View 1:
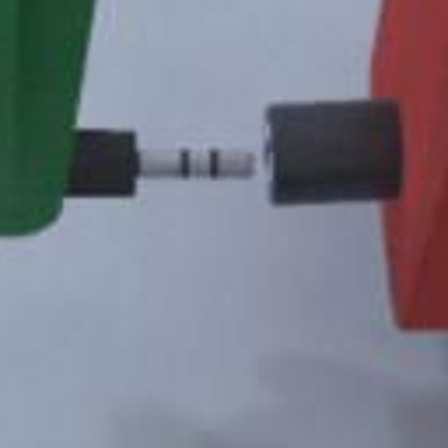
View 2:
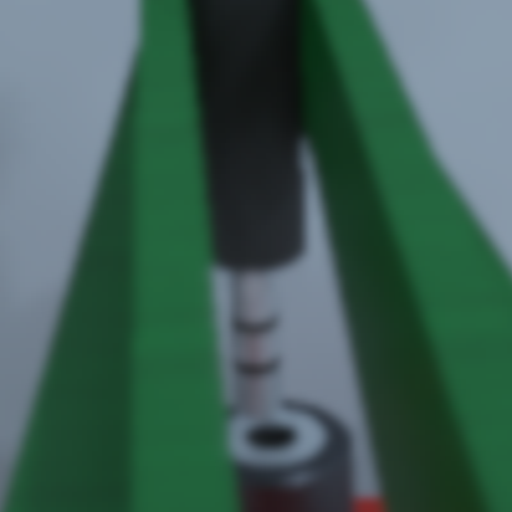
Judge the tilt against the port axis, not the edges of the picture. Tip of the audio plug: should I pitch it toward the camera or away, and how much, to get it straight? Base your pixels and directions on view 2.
Toward, 5°
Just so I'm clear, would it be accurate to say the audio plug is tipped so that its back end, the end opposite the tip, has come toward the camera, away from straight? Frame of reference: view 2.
Yes
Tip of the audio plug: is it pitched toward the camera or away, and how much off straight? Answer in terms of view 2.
Away, 5°
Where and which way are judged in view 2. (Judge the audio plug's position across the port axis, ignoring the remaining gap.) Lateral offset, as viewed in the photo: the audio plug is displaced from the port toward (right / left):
Left
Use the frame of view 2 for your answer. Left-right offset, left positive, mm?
1 mm
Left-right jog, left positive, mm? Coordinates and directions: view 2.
-1 mm
